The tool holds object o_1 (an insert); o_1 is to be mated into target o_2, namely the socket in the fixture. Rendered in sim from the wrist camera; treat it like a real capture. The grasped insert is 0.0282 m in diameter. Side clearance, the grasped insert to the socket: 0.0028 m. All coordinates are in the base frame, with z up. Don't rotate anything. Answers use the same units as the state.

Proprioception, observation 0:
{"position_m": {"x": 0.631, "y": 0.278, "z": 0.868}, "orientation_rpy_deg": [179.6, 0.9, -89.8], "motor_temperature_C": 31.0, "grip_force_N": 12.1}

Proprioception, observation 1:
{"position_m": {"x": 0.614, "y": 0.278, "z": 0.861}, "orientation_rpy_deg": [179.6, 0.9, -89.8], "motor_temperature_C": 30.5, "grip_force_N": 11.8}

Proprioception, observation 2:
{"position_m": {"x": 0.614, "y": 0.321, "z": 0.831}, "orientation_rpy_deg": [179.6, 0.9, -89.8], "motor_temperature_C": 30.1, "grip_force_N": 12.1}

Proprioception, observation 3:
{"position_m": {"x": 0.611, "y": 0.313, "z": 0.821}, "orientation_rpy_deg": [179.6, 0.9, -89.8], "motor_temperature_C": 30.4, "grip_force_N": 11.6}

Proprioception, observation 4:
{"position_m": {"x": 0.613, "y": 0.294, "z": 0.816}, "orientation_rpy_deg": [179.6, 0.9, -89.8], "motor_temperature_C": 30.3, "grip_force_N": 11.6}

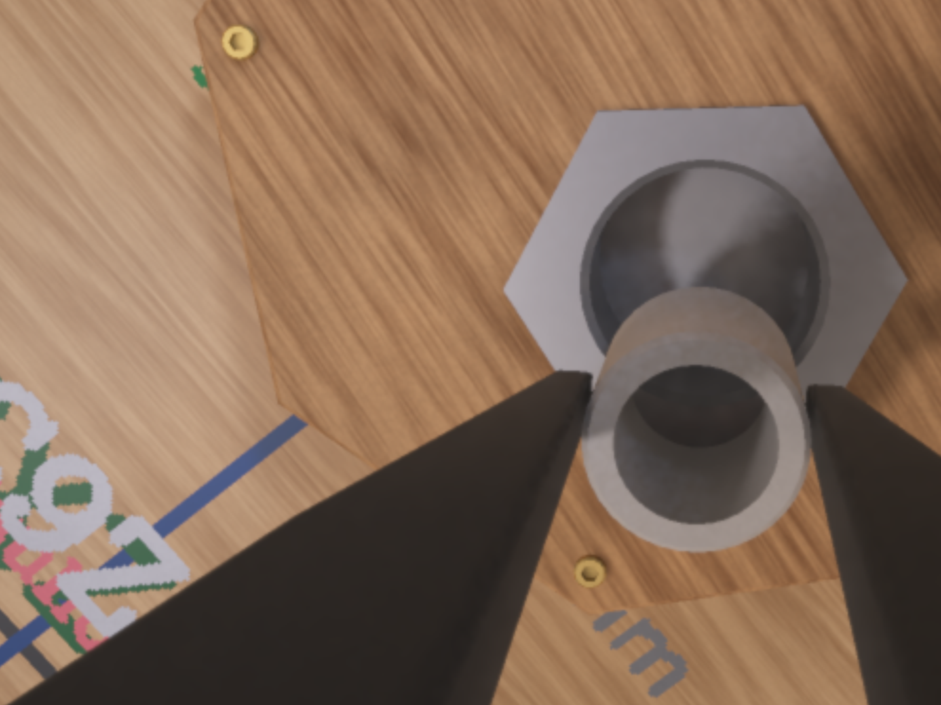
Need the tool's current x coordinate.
0.613
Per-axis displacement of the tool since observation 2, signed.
{"x": -0.001, "y": -0.027, "z": -0.015}
